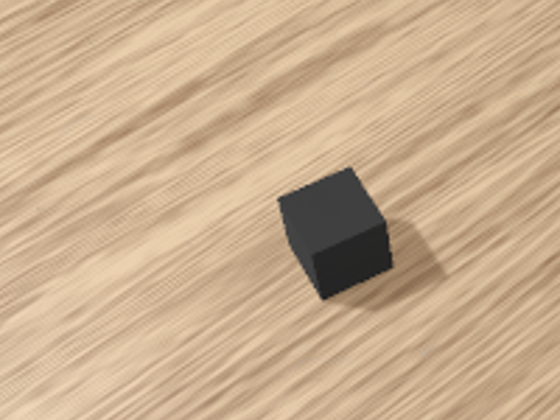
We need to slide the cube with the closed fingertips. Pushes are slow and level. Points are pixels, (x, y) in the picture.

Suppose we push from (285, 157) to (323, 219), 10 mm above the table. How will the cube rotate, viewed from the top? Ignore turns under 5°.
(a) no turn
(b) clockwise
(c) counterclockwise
a
